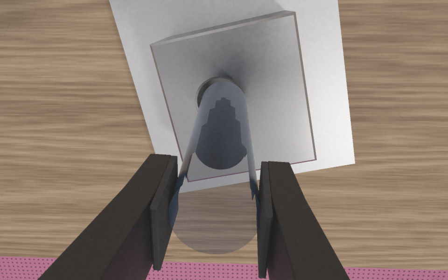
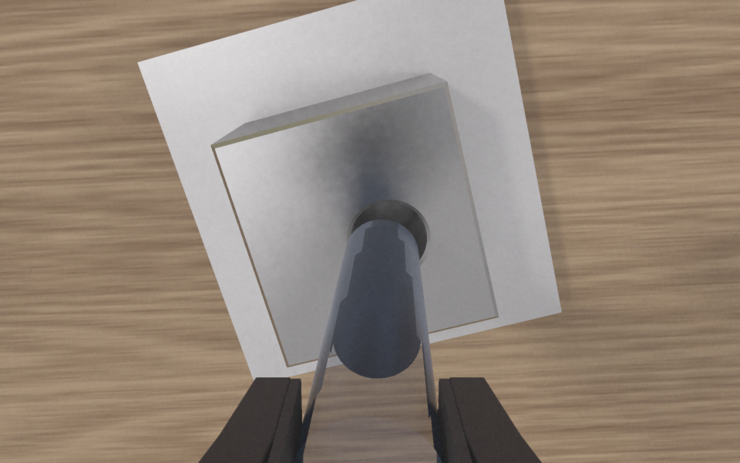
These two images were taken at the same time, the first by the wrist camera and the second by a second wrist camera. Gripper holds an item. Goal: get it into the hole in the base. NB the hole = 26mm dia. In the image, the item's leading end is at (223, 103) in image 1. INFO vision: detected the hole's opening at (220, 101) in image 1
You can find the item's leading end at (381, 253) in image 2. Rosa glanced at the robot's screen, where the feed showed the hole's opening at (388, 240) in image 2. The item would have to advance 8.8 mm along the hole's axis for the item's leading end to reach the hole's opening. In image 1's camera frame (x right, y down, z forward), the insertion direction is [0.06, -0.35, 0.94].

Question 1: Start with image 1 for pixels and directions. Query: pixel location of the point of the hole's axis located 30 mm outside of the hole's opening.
(215, 117)

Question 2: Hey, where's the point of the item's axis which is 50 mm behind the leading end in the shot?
(221, 135)

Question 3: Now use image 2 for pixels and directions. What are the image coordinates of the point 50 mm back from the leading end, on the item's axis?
(377, 319)

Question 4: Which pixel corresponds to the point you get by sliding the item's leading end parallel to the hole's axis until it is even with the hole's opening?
(381, 245)

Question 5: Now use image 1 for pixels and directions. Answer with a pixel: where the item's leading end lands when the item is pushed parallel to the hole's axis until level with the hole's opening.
(224, 99)

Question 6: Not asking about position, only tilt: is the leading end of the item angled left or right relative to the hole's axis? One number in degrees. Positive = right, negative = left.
-2

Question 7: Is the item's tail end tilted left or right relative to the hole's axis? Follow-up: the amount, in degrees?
right, 2°

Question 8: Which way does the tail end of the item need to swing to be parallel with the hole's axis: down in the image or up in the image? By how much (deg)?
up, 1°

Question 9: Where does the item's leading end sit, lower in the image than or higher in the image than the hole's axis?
higher
